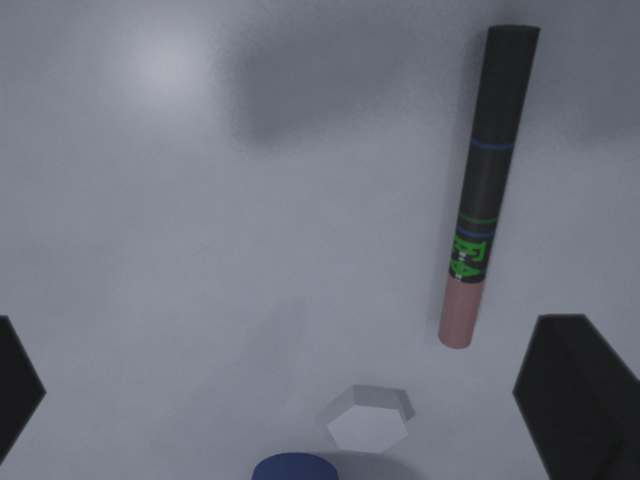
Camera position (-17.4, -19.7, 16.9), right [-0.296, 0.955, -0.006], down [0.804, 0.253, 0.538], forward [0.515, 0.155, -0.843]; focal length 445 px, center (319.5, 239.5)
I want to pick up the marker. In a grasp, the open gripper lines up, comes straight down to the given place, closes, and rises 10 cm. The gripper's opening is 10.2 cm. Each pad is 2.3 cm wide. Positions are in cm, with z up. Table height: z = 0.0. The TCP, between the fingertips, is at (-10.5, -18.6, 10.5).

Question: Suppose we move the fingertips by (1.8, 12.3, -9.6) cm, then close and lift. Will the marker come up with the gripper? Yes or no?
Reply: Yes

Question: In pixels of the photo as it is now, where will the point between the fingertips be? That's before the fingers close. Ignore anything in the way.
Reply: (548, 278)

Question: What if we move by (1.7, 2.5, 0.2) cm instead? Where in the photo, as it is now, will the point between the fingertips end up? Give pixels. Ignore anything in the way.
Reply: (359, 434)

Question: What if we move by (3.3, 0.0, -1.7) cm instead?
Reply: (251, 390)

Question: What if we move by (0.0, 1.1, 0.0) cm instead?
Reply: (327, 367)
